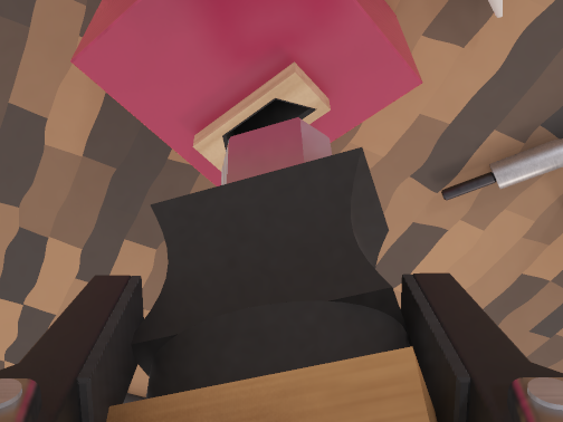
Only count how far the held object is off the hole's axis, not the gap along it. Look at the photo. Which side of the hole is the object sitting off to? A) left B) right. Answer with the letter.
B
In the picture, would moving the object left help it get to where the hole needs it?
Yes
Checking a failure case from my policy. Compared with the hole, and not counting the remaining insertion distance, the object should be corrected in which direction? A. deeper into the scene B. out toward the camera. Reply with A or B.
A
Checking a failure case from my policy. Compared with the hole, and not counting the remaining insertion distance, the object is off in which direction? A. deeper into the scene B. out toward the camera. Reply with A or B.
B
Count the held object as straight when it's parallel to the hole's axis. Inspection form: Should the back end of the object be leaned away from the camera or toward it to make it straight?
The back end should be leaned 2° toward the camera.
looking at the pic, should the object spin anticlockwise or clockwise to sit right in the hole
anticlockwise
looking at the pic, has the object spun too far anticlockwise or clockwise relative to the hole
clockwise
